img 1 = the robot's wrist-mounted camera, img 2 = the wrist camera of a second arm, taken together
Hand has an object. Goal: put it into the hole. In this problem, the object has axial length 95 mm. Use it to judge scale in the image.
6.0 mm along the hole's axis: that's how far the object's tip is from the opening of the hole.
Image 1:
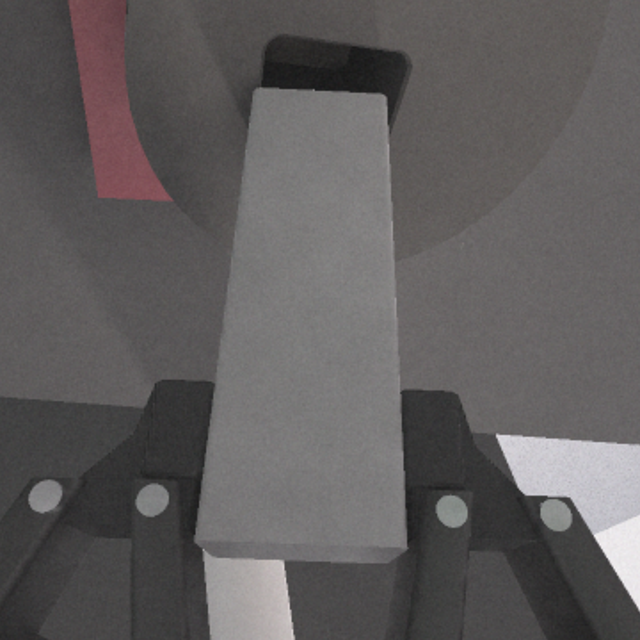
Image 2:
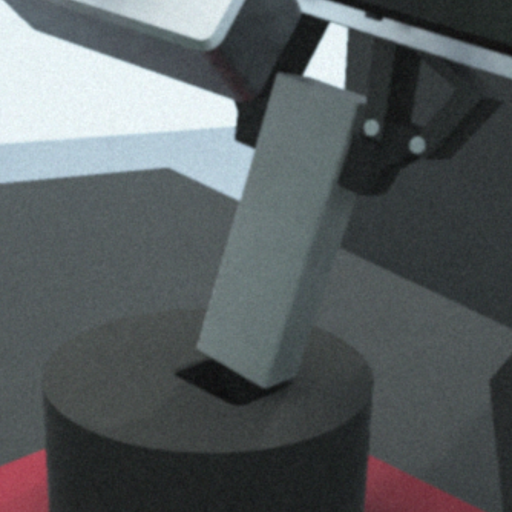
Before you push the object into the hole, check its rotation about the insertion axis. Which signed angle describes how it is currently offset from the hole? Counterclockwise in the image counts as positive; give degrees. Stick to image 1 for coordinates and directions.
+10.5°
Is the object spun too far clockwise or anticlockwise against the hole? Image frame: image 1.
anticlockwise
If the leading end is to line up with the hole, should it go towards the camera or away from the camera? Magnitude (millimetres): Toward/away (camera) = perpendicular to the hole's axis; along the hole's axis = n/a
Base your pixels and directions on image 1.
Towards, 2 mm
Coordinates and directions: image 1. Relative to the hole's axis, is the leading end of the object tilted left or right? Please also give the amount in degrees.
Right, 14.3°
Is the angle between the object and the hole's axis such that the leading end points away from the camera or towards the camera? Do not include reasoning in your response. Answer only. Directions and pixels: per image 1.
Towards
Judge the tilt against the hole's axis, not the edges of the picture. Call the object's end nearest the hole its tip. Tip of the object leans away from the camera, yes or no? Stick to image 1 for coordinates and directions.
No
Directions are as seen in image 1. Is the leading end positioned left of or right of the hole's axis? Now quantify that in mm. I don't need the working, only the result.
Left, 5 mm
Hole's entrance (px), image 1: (331, 101)
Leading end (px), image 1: (318, 130)
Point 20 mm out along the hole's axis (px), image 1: (349, 149)
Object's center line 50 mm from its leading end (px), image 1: (311, 308)
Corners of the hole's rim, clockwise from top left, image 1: (267, 35), (413, 56), (381, 153), (255, 142)
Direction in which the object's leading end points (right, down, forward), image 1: [0.03, -0.89, 0.46]
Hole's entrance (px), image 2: (230, 377)
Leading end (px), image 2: (246, 361)
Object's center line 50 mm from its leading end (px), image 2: (289, 224)
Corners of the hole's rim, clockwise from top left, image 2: (170, 371), (222, 352), (291, 384), (238, 406)
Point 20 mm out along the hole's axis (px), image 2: (231, 323)
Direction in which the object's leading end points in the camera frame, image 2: [-0.27, 0.91, 0.31]
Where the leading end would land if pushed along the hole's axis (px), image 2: (246, 377)
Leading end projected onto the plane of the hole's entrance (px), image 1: (314, 116)
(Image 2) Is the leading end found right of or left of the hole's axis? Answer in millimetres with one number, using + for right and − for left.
5
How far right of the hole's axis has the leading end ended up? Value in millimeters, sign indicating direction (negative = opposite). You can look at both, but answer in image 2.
5
